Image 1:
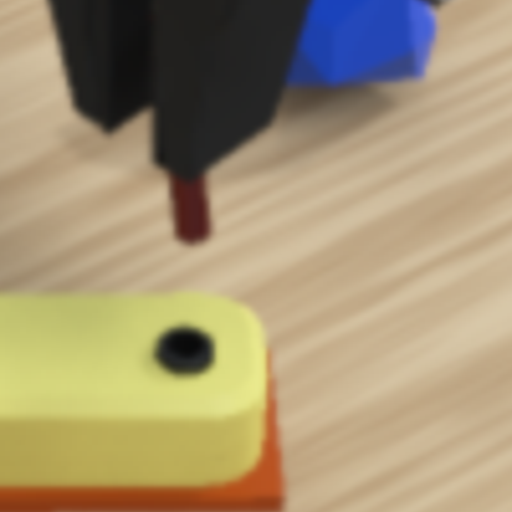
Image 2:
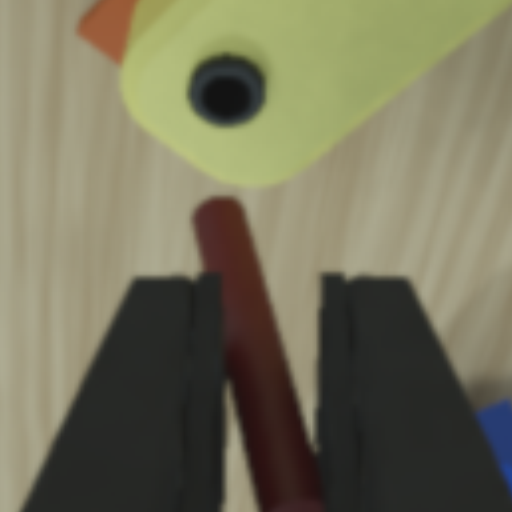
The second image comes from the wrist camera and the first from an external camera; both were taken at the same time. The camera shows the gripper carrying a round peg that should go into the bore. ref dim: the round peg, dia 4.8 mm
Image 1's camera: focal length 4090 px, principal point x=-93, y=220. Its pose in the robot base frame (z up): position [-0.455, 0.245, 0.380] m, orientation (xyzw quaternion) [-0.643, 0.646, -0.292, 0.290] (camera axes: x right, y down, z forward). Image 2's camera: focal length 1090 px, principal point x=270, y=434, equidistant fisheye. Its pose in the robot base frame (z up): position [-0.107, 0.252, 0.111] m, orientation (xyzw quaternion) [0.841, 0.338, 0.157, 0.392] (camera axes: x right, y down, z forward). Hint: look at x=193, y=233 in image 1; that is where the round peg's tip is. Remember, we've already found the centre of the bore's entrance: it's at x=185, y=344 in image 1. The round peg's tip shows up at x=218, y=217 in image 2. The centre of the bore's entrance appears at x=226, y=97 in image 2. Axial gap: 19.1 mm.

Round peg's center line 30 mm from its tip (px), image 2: x=289, y=495
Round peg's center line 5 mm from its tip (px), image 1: x=189, y=201
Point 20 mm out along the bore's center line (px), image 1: x=193, y=228
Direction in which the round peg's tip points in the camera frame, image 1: [0.13, 0.83, 0.55]
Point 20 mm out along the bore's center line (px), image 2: x=219, y=223
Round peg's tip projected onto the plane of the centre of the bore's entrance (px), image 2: x=225, y=97
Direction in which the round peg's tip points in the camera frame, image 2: [-0.19, -0.75, 0.63]
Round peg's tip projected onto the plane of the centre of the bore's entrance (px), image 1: x=186, y=344
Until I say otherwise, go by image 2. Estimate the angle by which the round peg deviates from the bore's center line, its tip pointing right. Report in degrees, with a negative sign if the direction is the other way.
-11
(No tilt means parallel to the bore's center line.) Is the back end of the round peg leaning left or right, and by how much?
Right, 11°
